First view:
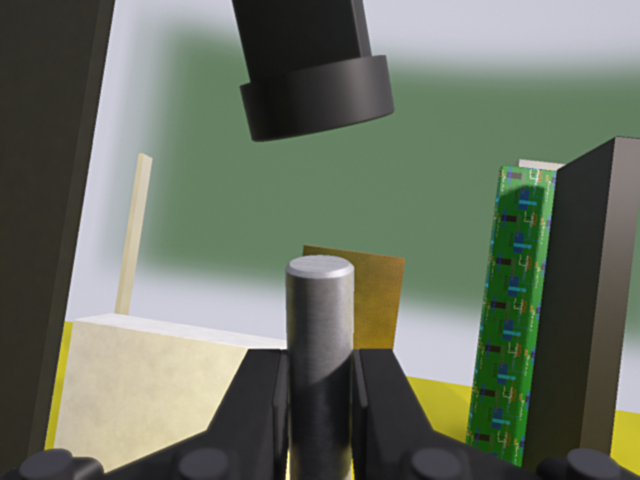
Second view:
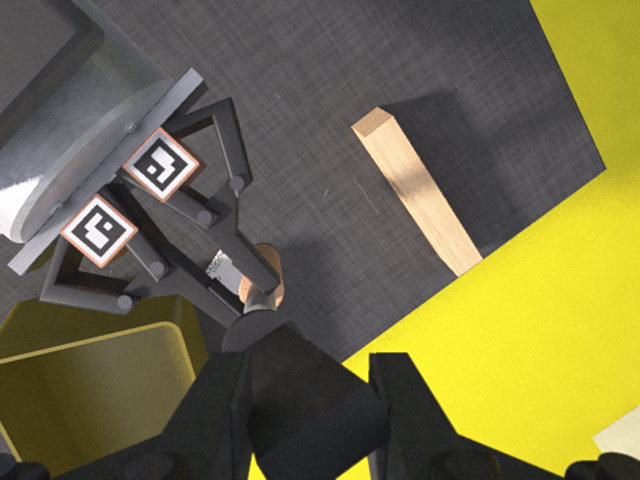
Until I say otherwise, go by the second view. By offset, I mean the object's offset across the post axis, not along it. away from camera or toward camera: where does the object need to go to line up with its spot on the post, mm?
toward camera, 2 mm
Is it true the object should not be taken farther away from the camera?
Yes
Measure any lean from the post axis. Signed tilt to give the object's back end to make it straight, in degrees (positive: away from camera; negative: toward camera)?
+9.6°
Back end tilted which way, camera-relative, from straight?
Toward the camera.
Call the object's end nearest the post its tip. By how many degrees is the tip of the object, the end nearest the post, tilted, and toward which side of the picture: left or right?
6.1° to the left
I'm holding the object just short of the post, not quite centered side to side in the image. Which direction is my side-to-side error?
Rightward.
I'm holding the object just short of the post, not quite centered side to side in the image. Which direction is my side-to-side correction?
Leftward.
